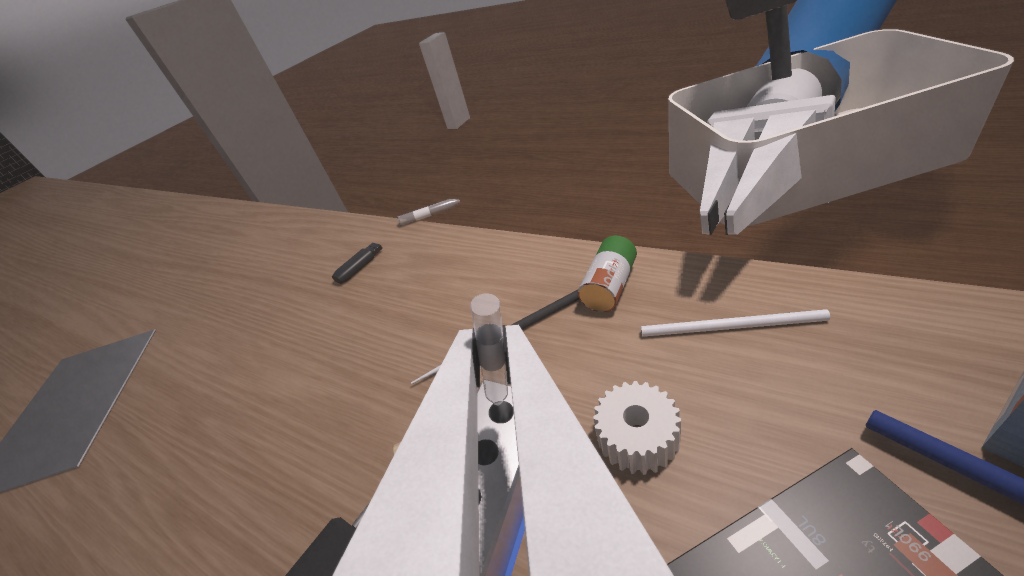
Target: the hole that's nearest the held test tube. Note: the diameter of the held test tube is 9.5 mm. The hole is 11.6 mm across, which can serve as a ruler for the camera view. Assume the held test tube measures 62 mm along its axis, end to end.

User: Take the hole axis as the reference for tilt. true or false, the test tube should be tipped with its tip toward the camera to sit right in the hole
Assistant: true
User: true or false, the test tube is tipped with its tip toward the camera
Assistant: false
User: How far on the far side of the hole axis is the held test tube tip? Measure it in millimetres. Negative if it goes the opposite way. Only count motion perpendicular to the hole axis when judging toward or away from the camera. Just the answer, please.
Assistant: -4.6
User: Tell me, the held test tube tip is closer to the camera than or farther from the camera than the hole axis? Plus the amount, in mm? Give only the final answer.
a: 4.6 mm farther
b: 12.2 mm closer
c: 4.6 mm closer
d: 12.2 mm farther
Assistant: c
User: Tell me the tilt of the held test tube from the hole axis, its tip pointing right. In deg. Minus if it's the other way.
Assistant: -1
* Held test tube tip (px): (497, 403)
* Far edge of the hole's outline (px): (499, 401)
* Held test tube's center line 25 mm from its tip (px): (493, 369)
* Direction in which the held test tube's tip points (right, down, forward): [0.03, 0.68, 0.73]
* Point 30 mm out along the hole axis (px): (495, 373)
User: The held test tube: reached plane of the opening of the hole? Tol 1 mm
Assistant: No
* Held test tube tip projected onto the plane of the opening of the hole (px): (500, 421)
